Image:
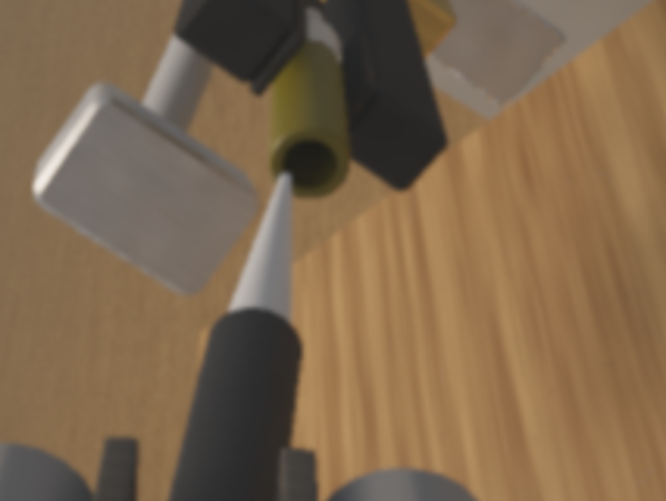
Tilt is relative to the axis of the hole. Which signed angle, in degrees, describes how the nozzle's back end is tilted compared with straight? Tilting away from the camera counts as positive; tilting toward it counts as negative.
+2°
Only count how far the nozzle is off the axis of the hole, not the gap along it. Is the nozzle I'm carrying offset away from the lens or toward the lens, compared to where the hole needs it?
It's offset toward the lens.
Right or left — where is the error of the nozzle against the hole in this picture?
Left
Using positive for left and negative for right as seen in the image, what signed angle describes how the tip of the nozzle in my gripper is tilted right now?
-5°
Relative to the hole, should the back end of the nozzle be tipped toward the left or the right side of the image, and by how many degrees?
Toward the right side, 5 degrees
